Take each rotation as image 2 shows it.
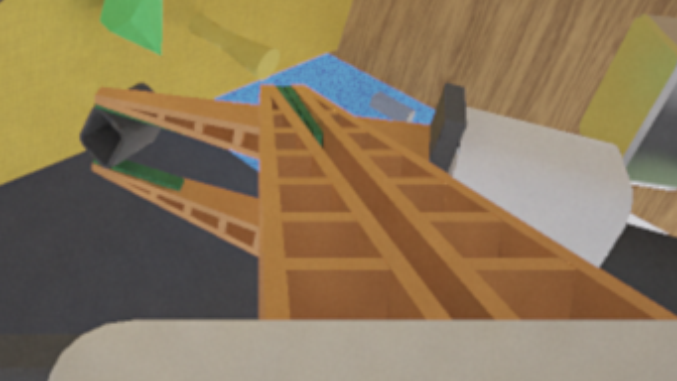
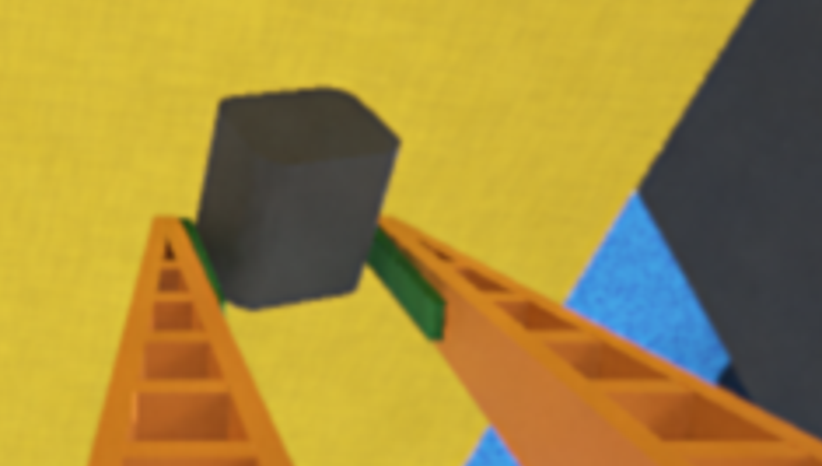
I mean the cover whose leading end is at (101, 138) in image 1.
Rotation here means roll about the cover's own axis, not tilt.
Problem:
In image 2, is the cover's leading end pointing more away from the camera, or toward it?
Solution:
Away
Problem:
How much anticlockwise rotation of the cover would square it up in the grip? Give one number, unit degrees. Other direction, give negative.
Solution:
-19
